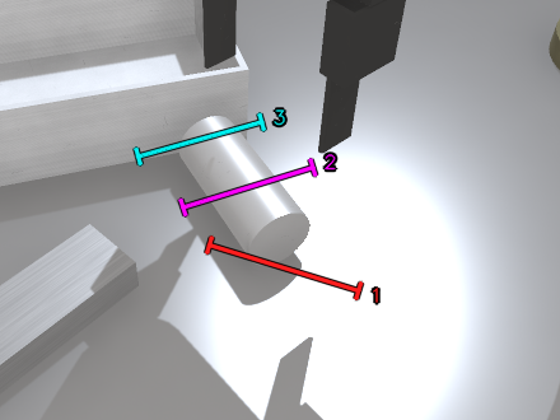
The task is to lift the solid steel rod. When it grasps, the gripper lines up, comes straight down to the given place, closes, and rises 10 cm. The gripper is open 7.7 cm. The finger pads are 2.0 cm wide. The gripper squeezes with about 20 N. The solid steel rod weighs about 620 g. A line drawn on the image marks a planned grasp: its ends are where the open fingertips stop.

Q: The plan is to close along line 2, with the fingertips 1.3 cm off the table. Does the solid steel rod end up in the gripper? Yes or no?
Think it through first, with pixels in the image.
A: Open fingertips: (183, 207) and (312, 167)
Way in: clear.
The fingers overlap it by 2.3 cm from their tips.
Width at the pads: 3.5 cm
Once gripped, the pads press on it head-on.
Weight: about 620 g
Center of mass: (241, 187), 0.3 cm horizontally from the middle of where it's gripped
The pads can hold that.
Answer: Yes
